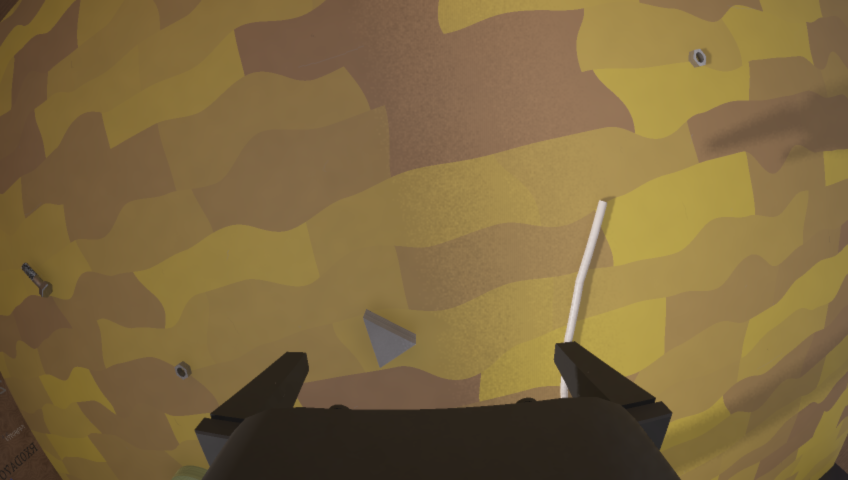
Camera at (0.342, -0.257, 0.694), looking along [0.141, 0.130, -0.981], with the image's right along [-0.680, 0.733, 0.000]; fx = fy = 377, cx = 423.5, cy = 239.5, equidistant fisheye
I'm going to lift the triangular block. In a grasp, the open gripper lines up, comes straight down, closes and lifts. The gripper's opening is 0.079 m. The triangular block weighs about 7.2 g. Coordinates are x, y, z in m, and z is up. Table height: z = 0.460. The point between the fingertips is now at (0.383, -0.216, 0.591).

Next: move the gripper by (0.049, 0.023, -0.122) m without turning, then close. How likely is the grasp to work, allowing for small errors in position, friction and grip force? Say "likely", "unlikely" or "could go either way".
likely
